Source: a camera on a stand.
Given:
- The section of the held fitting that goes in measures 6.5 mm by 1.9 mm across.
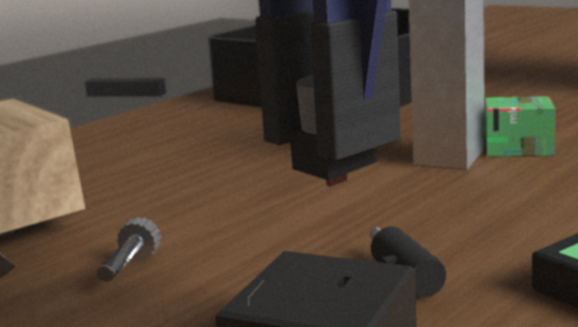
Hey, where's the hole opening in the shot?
[343, 281]
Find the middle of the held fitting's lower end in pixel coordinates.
[336, 183]
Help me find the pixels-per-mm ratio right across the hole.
3.7
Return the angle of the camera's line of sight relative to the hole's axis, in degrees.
64.6
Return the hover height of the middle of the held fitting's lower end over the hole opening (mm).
28.5
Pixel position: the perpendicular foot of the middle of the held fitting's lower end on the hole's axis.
[338, 180]
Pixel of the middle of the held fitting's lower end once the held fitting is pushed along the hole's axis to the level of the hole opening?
[341, 284]
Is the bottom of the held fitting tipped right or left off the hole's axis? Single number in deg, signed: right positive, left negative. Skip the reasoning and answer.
0.7
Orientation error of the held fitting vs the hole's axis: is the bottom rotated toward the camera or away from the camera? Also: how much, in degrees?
1.5 degrees away
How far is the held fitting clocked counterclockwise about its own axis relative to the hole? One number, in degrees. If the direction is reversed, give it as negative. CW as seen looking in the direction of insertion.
-25.3
